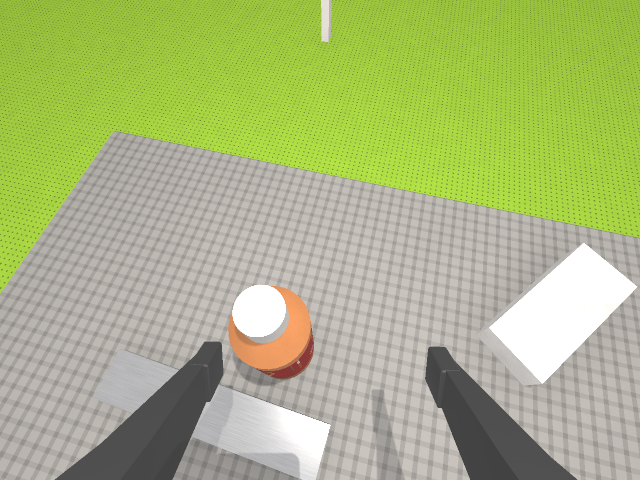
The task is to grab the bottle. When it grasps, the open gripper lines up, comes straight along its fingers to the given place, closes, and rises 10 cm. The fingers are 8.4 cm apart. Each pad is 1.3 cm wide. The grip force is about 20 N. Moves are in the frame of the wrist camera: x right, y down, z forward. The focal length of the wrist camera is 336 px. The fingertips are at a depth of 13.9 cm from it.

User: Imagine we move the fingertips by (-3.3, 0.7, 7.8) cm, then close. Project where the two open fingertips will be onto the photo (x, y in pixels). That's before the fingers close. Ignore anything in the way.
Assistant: (206, 327) and (336, 330)

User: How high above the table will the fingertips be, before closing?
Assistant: 8.2 cm

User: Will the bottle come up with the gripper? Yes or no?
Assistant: Yes

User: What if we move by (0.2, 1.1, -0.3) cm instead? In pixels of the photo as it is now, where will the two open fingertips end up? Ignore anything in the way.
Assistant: (226, 387) and (433, 392)

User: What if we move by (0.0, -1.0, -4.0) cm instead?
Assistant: (184, 373) and (469, 380)

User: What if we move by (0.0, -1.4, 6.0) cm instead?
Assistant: (252, 299) and (393, 302)

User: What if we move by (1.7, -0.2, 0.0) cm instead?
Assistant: (262, 354) and (466, 359)
